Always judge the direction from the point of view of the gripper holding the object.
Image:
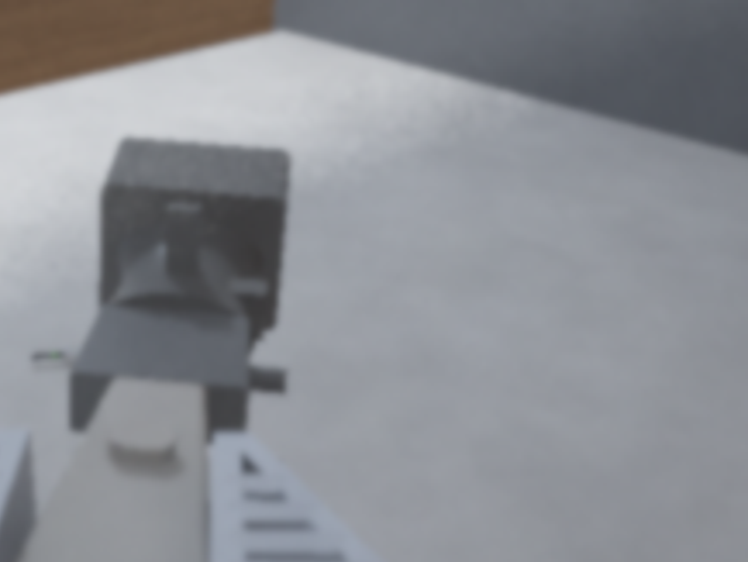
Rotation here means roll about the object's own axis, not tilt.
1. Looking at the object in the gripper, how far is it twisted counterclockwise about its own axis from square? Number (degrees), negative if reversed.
-3

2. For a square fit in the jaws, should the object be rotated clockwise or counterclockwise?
Counterclockwise
